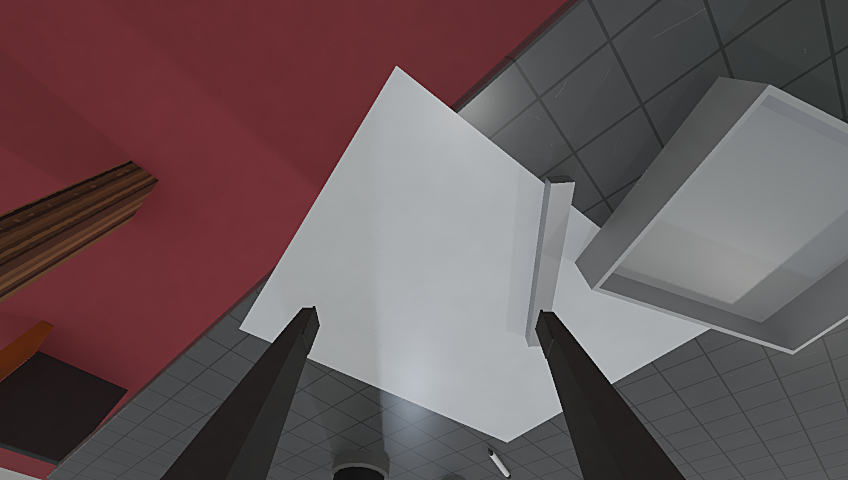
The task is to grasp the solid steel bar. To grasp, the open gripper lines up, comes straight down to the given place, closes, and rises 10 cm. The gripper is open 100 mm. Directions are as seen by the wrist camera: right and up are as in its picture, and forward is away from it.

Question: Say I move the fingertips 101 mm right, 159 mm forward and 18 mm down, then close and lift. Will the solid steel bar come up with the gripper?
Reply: Yes.
